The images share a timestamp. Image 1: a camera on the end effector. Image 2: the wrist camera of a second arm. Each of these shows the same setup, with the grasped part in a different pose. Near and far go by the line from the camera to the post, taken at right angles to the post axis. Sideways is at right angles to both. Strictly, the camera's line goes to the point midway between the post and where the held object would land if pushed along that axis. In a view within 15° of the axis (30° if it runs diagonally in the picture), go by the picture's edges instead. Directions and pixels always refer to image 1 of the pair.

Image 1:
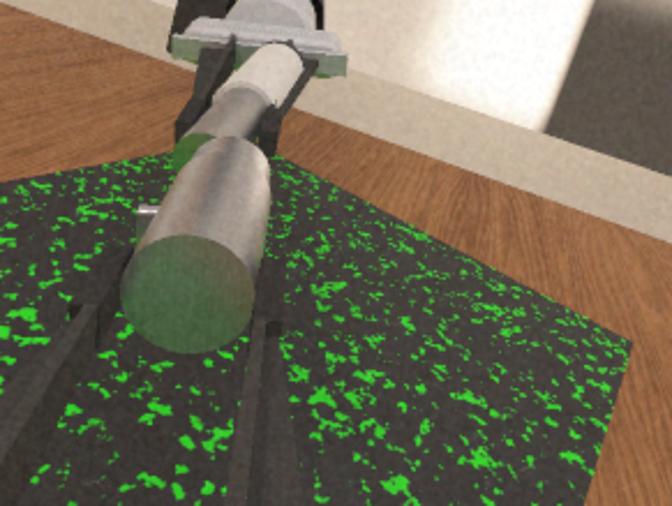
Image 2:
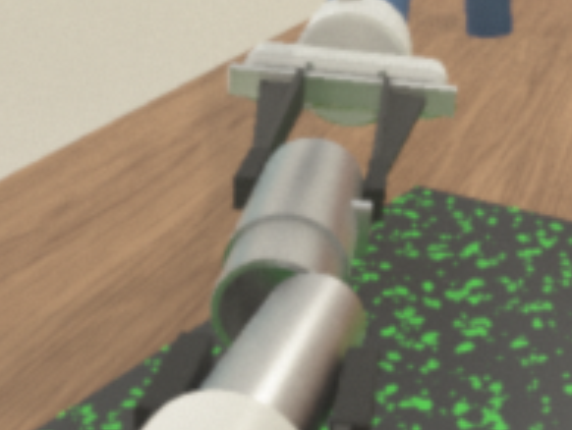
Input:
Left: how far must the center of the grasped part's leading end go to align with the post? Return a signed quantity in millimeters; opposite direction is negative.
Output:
10.8
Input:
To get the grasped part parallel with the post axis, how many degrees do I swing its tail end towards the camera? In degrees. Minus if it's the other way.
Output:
-8
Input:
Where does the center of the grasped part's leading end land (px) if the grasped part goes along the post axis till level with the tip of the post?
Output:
(231, 171)

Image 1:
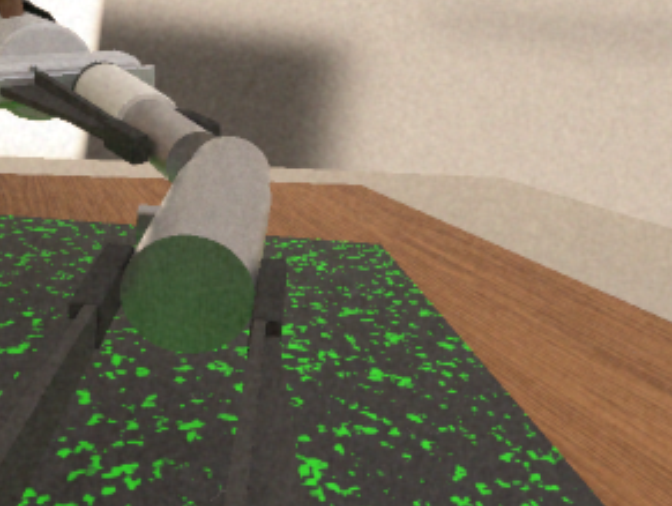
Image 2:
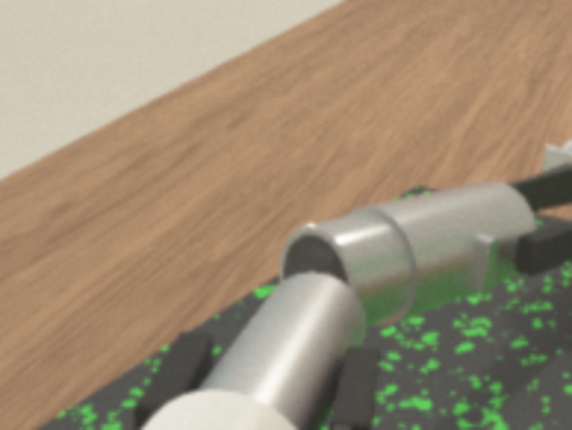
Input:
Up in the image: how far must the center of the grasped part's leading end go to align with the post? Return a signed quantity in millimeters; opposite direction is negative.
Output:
-3.7
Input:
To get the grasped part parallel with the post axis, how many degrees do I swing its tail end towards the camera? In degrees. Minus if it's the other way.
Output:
-26
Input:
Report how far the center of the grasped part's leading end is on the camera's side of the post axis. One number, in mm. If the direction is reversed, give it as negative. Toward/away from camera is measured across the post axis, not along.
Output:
-4.1
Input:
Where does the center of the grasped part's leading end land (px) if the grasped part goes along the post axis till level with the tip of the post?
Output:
(208, 159)

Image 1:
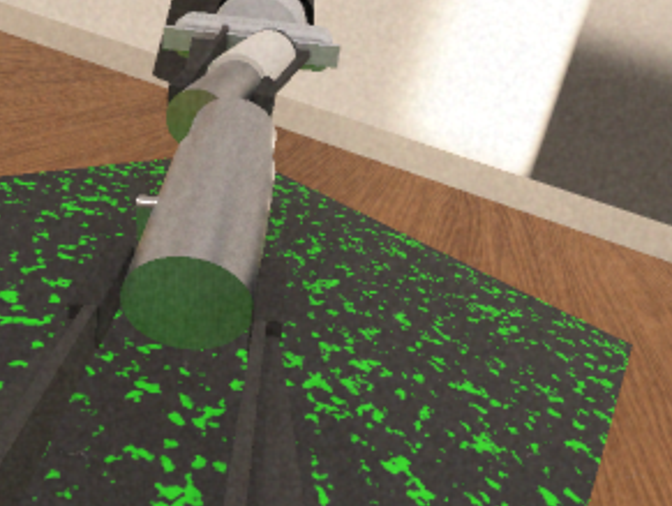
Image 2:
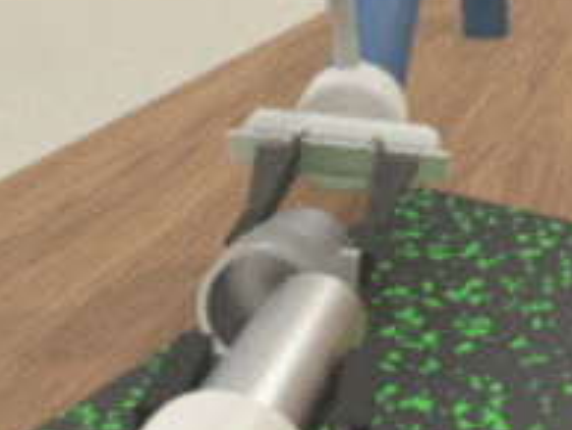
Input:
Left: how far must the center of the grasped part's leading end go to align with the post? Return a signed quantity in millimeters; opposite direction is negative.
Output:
15.2
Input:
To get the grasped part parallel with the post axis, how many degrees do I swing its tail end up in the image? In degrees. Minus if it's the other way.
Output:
16
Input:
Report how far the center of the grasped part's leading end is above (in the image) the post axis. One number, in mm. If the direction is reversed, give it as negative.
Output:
-2.9
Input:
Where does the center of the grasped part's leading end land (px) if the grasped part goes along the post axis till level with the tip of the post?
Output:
(237, 129)

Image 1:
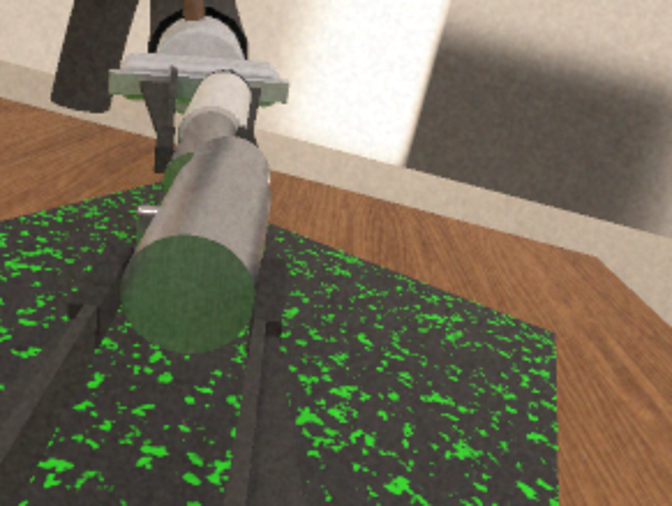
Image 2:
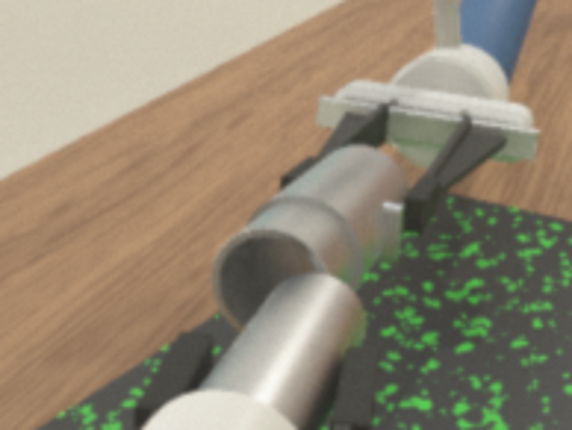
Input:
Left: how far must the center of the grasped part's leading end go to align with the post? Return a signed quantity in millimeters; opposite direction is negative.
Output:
11.4
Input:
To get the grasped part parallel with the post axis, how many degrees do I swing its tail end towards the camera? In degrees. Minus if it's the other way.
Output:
2
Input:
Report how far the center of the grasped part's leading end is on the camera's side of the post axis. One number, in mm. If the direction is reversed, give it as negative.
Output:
7.4
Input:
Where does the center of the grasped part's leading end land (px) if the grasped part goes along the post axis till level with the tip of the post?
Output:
(230, 171)

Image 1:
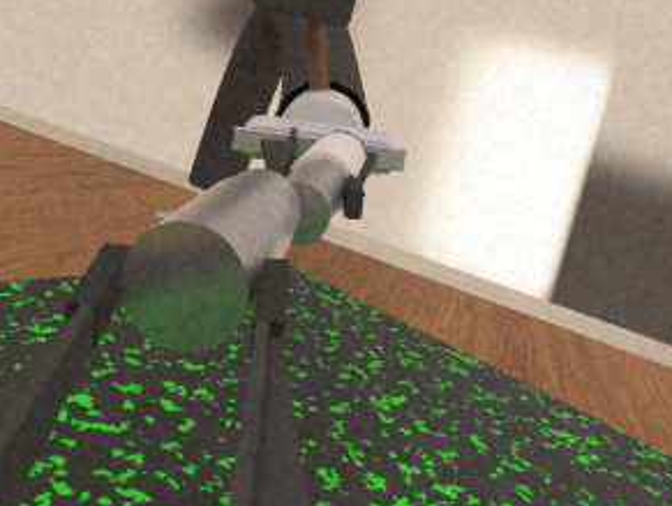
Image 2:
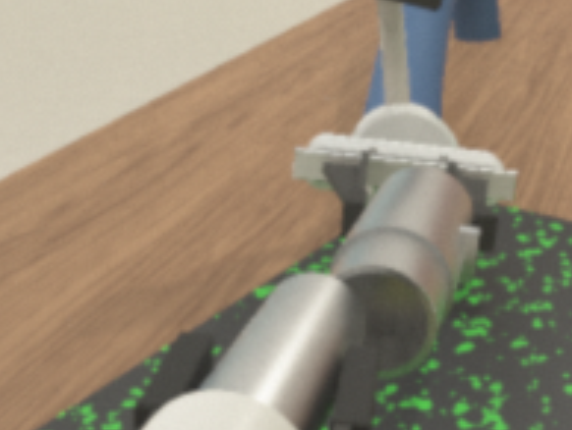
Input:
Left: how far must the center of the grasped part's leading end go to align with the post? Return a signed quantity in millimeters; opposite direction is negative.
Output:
-13.7
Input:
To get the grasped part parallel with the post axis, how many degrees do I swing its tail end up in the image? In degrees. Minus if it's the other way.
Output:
0
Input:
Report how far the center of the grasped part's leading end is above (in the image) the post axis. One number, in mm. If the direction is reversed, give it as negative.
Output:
2.3
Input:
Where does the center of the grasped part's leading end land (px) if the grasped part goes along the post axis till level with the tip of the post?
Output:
(262, 206)

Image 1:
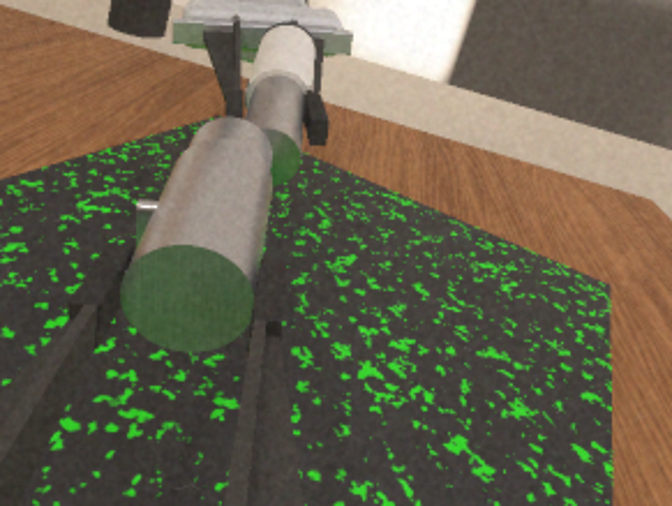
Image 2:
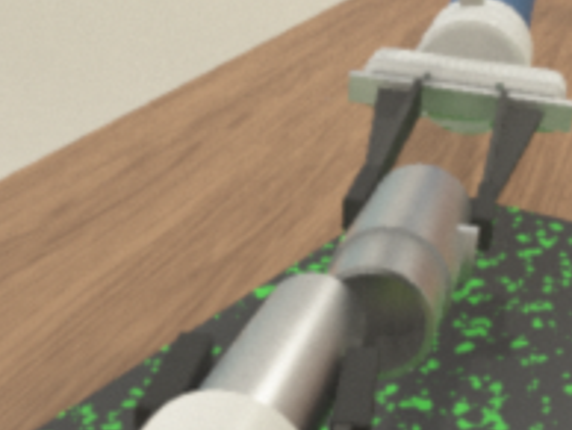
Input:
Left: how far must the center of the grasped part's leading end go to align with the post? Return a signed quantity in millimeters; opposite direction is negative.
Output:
-13.5
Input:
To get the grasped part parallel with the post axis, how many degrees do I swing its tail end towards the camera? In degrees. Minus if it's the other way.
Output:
0
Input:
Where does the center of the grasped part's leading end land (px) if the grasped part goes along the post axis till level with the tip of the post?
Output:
(231, 152)
